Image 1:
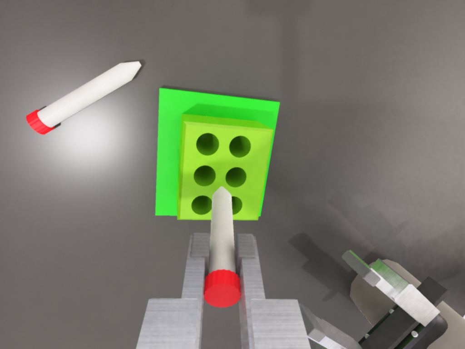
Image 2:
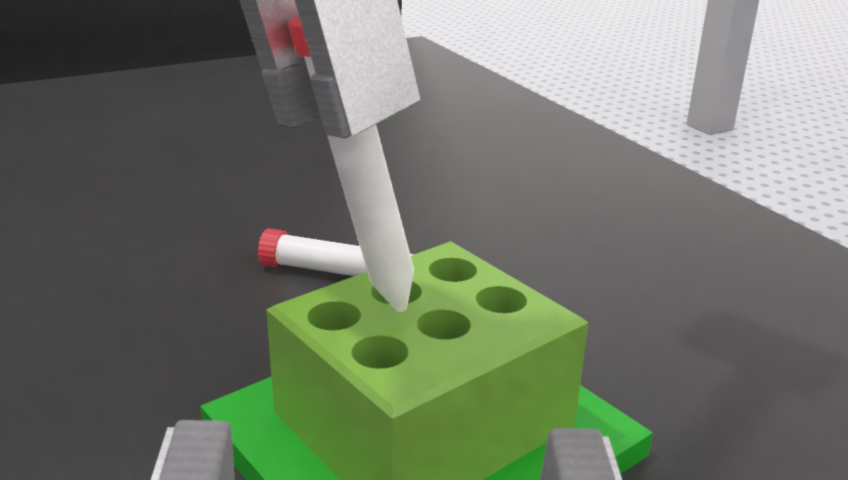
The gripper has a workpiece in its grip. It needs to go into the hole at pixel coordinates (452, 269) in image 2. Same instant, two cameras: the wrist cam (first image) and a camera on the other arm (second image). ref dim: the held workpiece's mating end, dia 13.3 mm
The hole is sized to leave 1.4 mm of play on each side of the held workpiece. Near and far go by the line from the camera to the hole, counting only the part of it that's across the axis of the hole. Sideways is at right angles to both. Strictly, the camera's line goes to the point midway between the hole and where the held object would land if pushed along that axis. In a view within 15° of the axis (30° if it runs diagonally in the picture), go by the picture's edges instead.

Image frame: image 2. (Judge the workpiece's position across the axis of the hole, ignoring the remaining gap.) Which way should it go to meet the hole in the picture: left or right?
Right

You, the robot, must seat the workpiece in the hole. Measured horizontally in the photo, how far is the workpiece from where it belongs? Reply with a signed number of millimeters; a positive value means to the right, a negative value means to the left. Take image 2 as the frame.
-15.8 mm

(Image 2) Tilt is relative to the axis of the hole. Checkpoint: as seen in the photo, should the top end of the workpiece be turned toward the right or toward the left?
right

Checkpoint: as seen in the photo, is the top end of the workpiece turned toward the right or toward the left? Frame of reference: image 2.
left

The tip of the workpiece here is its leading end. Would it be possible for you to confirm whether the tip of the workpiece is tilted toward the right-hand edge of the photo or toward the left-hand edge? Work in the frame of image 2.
It is tilted toward the right-hand edge.

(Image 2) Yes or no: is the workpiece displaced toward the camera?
Yes

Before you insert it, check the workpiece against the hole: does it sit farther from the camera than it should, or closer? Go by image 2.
Closer
